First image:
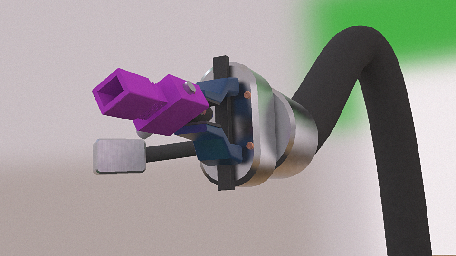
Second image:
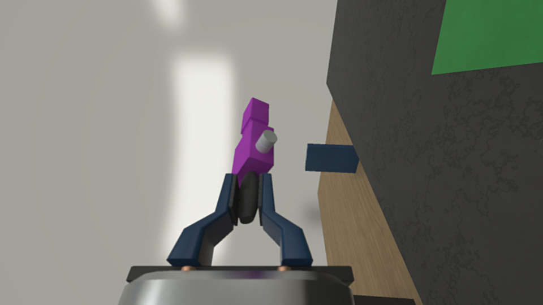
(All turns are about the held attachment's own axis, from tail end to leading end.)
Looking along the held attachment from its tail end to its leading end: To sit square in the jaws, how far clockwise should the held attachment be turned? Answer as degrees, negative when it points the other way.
-27

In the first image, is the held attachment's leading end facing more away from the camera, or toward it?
Toward

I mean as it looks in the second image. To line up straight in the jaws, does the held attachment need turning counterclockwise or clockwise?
Counterclockwise

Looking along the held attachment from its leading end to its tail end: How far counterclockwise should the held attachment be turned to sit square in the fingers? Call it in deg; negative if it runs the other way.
-27
